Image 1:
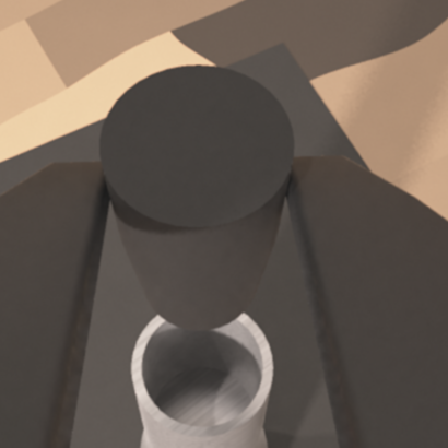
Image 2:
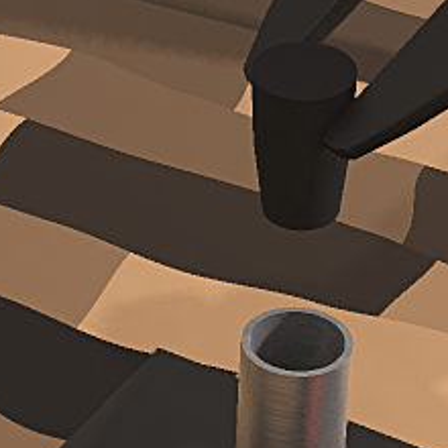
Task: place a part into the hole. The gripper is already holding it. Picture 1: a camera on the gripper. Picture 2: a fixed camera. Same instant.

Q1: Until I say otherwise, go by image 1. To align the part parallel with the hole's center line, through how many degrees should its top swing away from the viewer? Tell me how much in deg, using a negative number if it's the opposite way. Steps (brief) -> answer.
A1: If it were straight, the part would be seen about 23° from end-on
It's seen about 26° from end-on
Its top leans 26 - 23 = 3° away from the viewer, so its tip points toward the viewer
So: -3
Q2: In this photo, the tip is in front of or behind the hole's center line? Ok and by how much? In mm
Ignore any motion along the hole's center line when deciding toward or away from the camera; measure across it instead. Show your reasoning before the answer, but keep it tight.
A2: Image 1: tip at (199, 276), hole at (202, 365)
Image 2: tip at (300, 207), hole at (297, 341)
Let g be the gap along the axis, d the offset away from image 1's camera, and s the offset to the right in image 1
s ≈ -0.1 mm
In image 1 it looks 11.5 mm out along the axis: 0.3 g + 0.95 d = 11.5
In image 2 it looks 25.9 mm out along the axis: 0.79 g - 0.38 d + 0.48 s = 25.9
Solving: g = 33.6 mm, d = 1.5 mm
So: Behind, 1.5 mm
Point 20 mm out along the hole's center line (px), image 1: (201, 322)
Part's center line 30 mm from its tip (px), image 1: (196, 150)
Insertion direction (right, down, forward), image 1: [0.02, 0.48, 0.88]
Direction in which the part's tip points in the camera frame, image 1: [0.02, 0.52, 0.86]
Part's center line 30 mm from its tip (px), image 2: (304, 77)
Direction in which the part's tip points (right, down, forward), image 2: [-0.04, 0.77, 0.64]
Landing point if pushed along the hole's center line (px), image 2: (292, 343)
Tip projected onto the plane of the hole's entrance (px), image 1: (201, 358)
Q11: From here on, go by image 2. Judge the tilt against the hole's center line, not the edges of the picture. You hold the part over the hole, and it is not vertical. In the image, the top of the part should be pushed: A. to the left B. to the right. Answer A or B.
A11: B
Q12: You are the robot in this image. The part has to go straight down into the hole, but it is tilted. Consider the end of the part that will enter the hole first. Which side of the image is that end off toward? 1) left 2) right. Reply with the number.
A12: 2
